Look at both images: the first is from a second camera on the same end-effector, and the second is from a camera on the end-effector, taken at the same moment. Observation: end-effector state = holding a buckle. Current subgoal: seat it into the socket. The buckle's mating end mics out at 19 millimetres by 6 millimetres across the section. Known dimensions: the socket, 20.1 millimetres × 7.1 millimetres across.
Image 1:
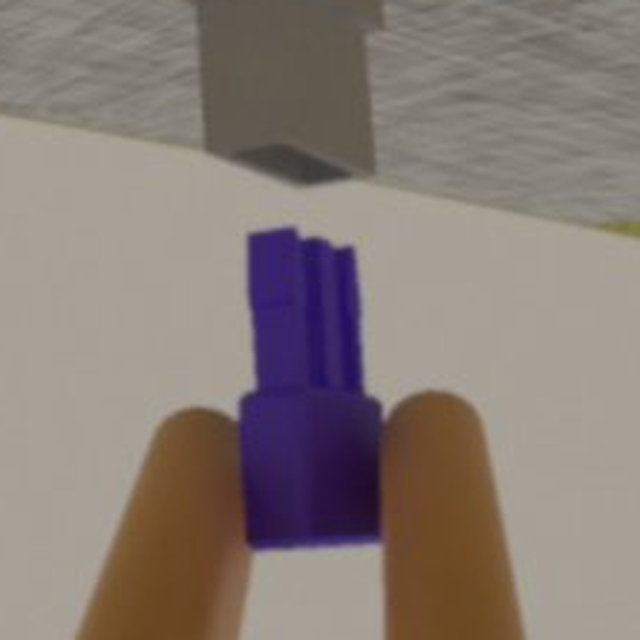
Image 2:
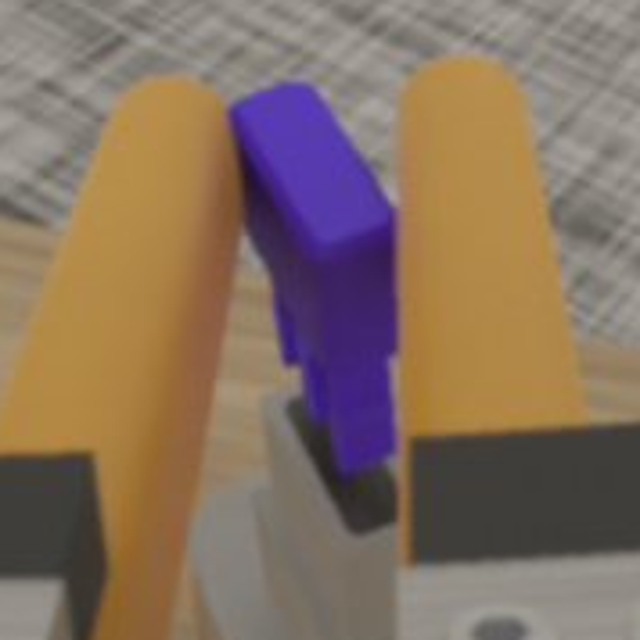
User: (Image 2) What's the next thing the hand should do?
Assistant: It's lined up and straight, so push it straight in.
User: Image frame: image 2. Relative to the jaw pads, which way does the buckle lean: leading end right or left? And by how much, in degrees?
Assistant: 0°
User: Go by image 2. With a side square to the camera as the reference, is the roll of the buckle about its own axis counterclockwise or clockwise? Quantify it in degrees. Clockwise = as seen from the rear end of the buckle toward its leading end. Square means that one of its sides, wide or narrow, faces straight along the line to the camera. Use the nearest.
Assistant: counterclockwise, 18°
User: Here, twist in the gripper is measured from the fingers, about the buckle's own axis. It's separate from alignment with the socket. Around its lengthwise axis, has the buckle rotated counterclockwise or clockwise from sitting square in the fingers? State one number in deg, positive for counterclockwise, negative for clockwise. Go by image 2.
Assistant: 23
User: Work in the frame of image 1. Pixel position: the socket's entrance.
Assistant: (294, 165)
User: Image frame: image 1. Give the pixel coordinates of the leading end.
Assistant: (302, 240)
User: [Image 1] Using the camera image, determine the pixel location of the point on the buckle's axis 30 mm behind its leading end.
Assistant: (318, 501)
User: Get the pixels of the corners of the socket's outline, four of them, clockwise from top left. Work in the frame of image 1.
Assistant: (225, 153), (281, 142), (358, 176), (305, 185)
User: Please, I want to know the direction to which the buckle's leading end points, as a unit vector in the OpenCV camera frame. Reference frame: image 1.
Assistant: [-0.05, -0.99, 0.12]
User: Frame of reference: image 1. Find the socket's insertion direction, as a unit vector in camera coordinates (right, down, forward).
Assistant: [-0.04, -0.99, 0.12]
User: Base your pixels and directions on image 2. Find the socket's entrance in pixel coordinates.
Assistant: (345, 457)
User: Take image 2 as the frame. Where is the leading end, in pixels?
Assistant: (337, 404)
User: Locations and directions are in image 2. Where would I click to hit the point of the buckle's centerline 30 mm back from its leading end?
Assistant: (315, 199)
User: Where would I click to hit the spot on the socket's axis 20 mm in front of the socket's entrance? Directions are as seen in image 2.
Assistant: (334, 335)
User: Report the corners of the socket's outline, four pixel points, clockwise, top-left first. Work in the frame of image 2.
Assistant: (279, 402), (340, 380), (415, 515), (351, 540)
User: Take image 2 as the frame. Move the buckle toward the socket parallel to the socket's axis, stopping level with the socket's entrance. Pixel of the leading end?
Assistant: (342, 457)
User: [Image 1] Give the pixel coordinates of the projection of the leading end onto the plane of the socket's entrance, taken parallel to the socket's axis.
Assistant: (297, 165)
